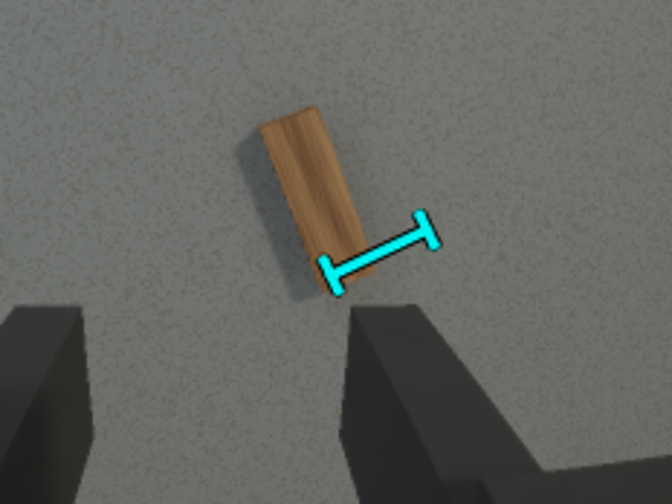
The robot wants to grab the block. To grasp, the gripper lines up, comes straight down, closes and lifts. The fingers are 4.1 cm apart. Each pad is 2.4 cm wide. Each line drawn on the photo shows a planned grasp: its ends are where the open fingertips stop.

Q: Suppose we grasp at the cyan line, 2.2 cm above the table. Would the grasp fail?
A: Yes
